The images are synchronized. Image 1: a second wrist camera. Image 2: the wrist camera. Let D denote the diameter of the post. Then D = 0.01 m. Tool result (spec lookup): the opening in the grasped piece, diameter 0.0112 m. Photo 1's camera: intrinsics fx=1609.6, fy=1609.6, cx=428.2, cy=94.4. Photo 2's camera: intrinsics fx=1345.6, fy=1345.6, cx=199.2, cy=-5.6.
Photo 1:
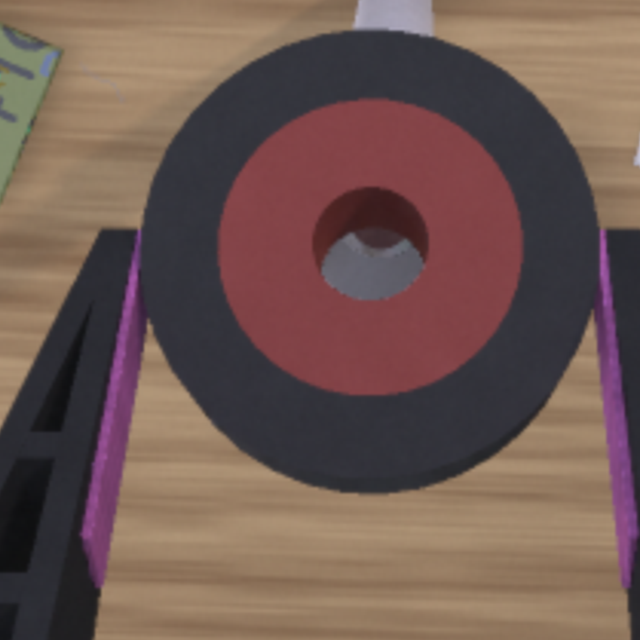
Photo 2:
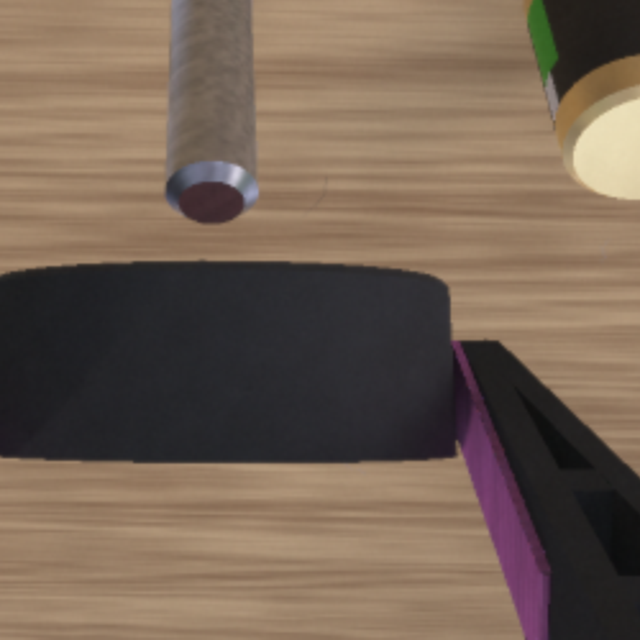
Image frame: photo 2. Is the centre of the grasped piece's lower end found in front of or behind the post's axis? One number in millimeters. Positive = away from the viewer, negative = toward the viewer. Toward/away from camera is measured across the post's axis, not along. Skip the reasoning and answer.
-3
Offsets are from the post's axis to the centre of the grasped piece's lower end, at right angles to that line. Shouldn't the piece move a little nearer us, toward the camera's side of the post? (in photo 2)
No
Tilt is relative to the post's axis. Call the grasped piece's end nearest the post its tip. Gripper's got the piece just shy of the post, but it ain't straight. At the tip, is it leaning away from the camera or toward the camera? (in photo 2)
Toward
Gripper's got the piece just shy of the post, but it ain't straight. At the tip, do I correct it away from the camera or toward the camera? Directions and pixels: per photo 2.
Away
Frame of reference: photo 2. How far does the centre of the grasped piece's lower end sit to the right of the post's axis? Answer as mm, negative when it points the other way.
1
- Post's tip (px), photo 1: (380, 219)
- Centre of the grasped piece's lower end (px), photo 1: (373, 279)
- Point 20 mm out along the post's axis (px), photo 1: (376, 277)
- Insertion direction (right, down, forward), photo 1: [-0.01, -0.22, 0.98]
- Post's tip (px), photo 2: (211, 203)
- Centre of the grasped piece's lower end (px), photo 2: (217, 282)
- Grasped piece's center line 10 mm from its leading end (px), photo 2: (217, 390)
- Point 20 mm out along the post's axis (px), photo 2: (211, 367)
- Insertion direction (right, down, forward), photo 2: [0.01, -0.66, 0.75]
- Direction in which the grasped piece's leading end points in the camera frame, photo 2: [0.00, -0.96, 0.29]
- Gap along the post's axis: 12 mm
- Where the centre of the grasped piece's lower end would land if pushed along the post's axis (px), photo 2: (216, 185)
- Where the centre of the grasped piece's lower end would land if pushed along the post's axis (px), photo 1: (375, 243)
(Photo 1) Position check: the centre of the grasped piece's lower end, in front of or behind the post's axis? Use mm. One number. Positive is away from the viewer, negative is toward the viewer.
3
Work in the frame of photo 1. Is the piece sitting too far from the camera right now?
Yes
